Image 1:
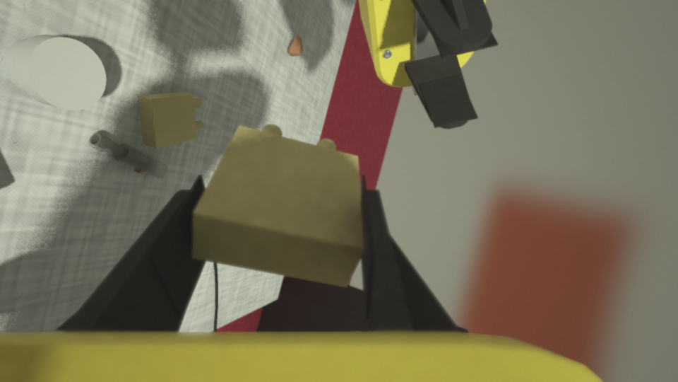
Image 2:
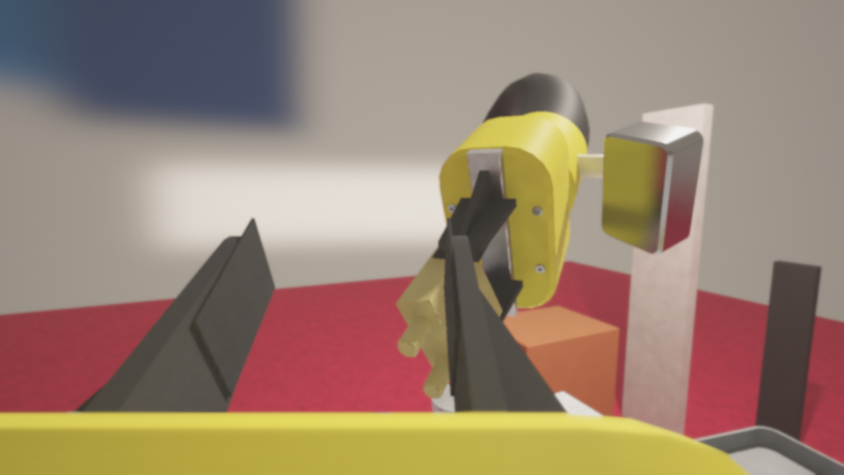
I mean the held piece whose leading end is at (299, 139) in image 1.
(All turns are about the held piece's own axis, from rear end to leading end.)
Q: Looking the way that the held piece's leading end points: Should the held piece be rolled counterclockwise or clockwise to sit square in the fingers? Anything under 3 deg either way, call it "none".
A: Counterclockwise
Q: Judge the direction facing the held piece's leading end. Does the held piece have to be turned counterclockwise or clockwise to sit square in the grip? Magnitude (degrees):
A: 17 deg clockwise
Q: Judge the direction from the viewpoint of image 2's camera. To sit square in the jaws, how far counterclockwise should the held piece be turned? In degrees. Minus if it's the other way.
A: -17
